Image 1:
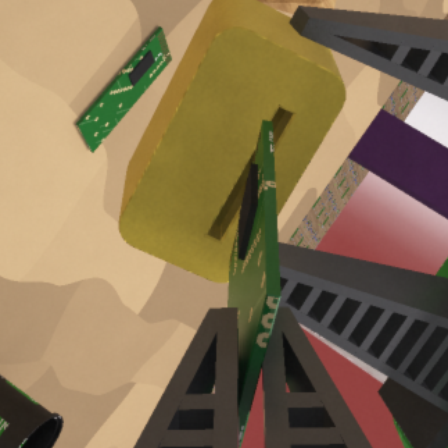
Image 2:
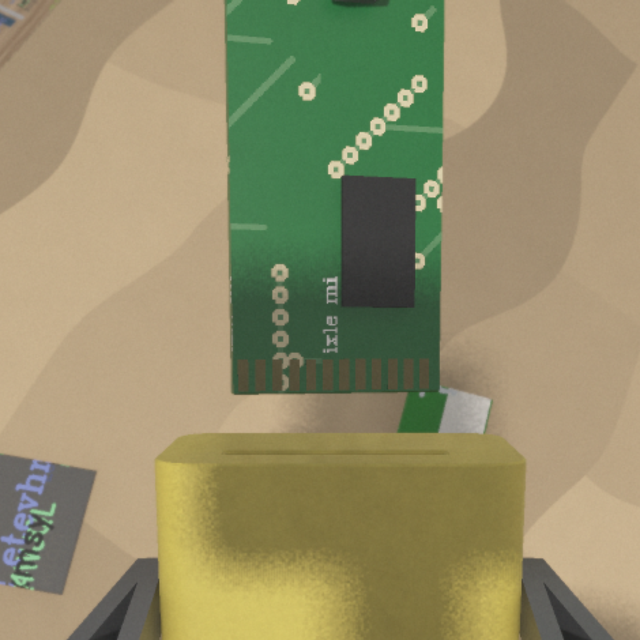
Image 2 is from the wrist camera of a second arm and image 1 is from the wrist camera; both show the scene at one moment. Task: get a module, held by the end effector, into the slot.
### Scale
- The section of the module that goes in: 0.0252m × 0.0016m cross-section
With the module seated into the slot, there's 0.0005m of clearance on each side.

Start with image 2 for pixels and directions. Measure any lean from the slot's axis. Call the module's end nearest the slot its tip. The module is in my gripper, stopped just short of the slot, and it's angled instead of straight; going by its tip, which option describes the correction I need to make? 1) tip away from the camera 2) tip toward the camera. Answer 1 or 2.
1
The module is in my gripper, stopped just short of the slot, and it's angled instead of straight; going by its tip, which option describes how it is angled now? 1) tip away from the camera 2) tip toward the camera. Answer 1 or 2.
2
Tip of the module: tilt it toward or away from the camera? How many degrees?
Away, 3°
